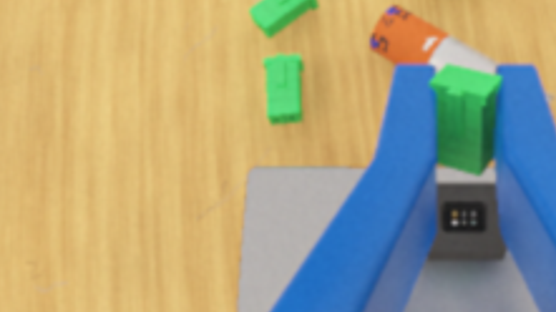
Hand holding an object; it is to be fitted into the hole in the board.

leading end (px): [465, 161]
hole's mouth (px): [464, 216]
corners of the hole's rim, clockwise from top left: [442, 200], [486, 200], [486, 232], [442, 232]
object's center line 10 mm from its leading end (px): [465, 115]
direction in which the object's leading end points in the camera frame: [0.01, 0.82, 0.57]
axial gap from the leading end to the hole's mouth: 28.8 mm
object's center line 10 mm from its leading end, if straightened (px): [467, 140]
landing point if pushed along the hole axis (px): [461, 208]
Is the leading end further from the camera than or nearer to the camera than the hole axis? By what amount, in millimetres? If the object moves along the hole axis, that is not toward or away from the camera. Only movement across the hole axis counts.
1.8 mm further
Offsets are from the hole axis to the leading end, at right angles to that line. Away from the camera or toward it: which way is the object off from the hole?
away
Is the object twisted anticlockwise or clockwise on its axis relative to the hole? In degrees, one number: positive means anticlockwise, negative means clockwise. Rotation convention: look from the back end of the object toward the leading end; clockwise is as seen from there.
-26.3
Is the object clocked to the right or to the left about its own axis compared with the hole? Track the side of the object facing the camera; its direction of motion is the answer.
left
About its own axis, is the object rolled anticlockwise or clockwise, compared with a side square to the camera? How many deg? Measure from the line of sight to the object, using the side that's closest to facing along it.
24.7° clockwise
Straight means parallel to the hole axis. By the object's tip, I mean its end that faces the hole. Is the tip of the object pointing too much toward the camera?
Yes
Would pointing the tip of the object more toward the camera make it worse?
Yes
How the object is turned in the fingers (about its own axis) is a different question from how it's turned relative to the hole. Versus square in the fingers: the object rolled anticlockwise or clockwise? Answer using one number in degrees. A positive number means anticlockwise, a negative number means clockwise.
-26.5
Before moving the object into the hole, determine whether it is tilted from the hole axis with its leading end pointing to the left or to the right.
right
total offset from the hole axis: 1.9 mm
